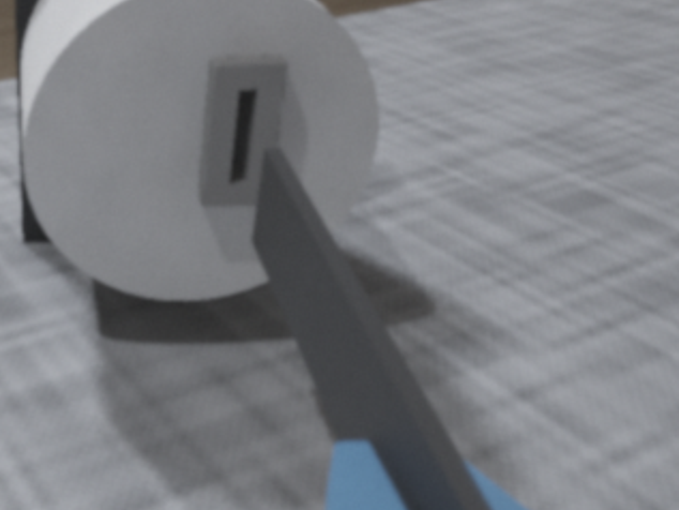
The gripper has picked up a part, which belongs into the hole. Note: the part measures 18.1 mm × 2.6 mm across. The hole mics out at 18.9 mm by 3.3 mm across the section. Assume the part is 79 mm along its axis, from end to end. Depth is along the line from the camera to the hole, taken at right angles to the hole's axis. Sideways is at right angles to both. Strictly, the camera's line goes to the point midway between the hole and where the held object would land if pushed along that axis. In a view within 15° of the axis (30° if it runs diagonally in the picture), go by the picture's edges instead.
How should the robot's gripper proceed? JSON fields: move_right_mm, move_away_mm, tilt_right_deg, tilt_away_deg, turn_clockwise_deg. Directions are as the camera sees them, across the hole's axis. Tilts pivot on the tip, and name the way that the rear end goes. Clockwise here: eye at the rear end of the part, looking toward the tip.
{"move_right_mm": 1.3, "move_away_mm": -2.1, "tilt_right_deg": 1, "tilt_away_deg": -3, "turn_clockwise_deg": 0}

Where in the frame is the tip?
[265, 195]

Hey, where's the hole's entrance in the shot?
[242, 138]

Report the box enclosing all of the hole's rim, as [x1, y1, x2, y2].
[229, 89, 257, 184]

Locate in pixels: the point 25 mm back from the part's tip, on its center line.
[308, 281]

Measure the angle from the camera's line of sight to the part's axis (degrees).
34

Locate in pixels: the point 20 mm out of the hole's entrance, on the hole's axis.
[269, 187]

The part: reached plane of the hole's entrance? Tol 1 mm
No

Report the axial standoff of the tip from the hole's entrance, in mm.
18.2

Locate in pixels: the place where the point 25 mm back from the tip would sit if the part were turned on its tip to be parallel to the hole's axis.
[306, 275]

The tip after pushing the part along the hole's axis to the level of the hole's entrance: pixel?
[241, 150]
